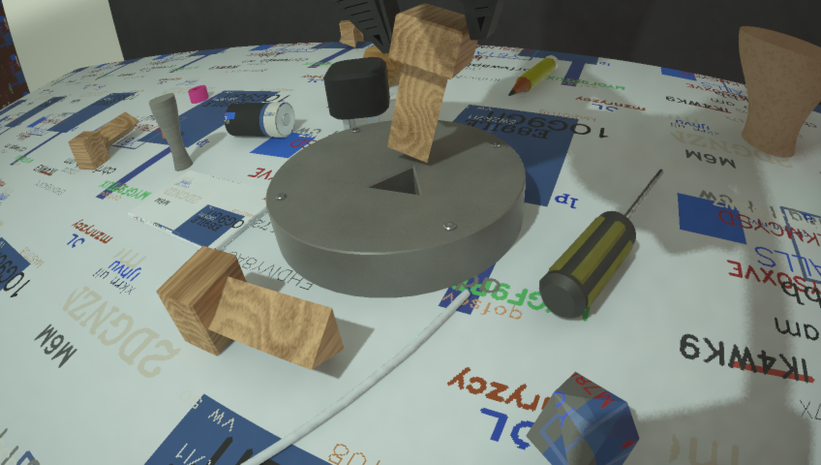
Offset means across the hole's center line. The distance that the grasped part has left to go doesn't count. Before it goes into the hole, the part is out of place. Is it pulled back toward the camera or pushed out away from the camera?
Pushed out
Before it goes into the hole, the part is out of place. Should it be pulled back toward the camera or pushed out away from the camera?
Pulled back
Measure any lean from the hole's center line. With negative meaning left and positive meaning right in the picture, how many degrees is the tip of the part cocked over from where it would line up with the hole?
-14.8°
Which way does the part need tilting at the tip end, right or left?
Right
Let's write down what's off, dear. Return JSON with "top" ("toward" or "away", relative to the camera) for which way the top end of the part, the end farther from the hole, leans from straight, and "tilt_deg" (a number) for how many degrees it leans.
{"top": "toward", "tilt_deg": 7.2}
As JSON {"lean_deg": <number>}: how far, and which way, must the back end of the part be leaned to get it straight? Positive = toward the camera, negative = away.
{"lean_deg": -7.2}
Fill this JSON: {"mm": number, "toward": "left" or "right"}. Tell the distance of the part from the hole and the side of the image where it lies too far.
{"mm": 7.4, "toward": "right"}
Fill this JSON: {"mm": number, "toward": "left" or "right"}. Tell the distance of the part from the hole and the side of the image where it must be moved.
{"mm": 7.4, "toward": "left"}
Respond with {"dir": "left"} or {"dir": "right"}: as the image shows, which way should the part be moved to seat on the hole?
{"dir": "left"}
